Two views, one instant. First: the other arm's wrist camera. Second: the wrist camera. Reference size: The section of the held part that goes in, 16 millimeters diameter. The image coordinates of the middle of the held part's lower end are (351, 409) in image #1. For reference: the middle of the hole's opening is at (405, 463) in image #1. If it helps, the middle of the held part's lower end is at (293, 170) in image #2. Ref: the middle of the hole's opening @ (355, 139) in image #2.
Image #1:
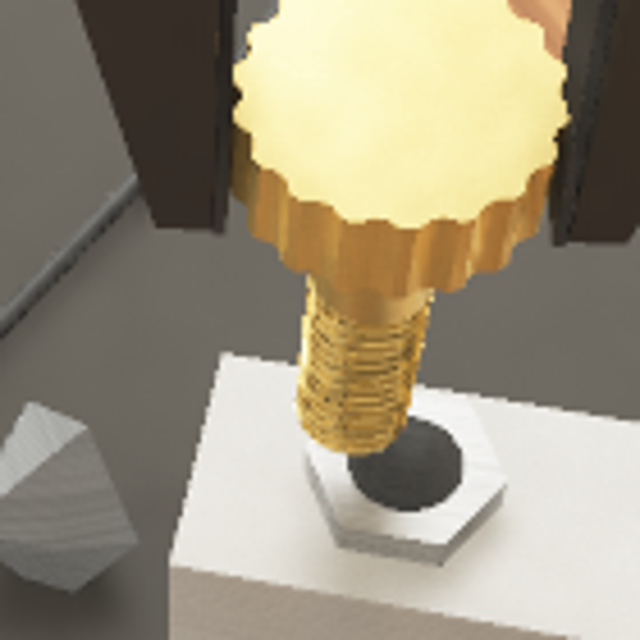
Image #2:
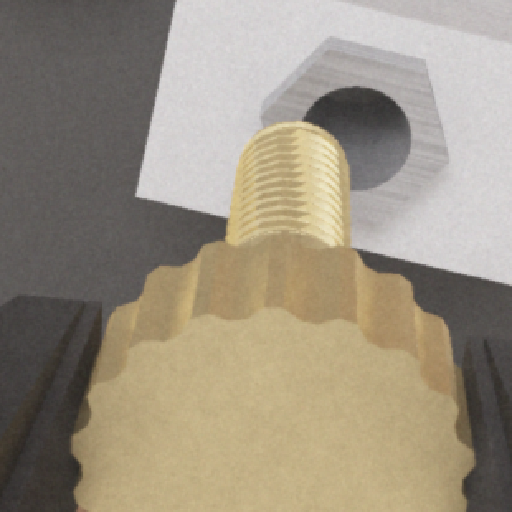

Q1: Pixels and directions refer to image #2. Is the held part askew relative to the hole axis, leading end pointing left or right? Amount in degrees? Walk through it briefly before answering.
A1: Leading end at (293, 170)
50 mm back along its center line: (278, 380)
If it were straight, that would be at (274, 362)
The difference has a component of 4.7 px right
At about 9.5 px/mm, that's 4.7 / 9.5 = 0.5 mm
Its tail end leans asin(0.5 / 50) = 1° that way, so its leading end points left
Answer: 1° left
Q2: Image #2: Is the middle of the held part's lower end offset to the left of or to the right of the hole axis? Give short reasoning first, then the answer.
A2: Leading end at (293, 170), hole at (355, 139)
Gap along the axis ≈ 12.7 mm
Pushed straight in, it lands at (296, 135)
Its miss has a component of 58.4 px left
Scale that way ≈ 6.74 px/mm
Offset = 58.4 / 6.74 = 8.7 mm
Answer: Left
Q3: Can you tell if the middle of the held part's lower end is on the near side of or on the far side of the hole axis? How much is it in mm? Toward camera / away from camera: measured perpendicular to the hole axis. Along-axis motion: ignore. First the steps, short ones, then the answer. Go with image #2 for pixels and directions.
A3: Image #2: leading end at (293, 170), hole at (355, 139)
Image #1: leading end at (351, 409), hole at (405, 463)
Let g be the gap along the axis, d the offset away from image #2's camera, and s the offset to the right in image #2
s ≈ -8.7 mm
In image #2 it looks 4.2 mm out along the axis: 0.38 g + 0.92 d + 0.06 s = 4.2
In image #1 it looks 6.1 mm out along the axis: 0.57 g - 0.81 d + 0.15 s = 6.1
Solving: g = 12.8 mm, d = -0.1 mm
Answer: 0.1 mm to the near side
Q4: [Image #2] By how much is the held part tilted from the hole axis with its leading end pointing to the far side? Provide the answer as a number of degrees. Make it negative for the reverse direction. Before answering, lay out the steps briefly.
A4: If it were straight, the held part would be seen about 24° from end-on
It's seen about 26° from end-on
Its tail end leans 26 - 24 = 2° to the far side, so its leading end points to the near side
Answer: -2
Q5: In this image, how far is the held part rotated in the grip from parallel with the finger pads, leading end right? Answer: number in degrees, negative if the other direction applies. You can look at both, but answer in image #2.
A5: -1
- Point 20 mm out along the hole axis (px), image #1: (419, 380)
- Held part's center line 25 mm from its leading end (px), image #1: (367, 304)
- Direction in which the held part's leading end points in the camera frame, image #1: [0.03, 0.48, 0.88]
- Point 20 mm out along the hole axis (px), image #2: (355, 196)
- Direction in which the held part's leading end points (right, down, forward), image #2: [0.04, -0.50, 0.87]
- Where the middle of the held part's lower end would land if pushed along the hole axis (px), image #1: (345, 461)
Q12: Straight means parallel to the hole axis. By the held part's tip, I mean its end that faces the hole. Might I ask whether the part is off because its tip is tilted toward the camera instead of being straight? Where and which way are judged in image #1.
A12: No
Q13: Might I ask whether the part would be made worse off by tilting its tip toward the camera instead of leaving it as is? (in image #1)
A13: No
